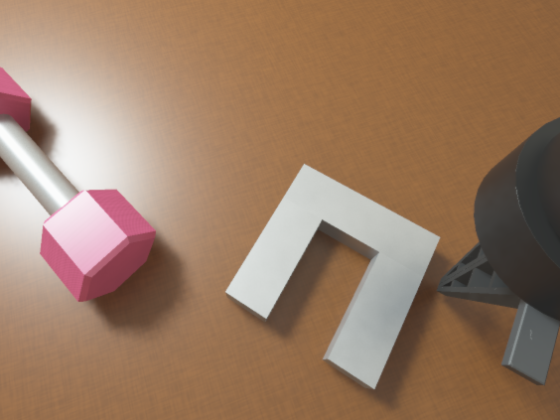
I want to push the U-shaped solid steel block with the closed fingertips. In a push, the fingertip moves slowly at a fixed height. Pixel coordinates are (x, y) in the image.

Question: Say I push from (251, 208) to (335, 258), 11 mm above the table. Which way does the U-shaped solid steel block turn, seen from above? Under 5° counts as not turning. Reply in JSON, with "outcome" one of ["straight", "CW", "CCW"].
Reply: {"outcome": "straight"}
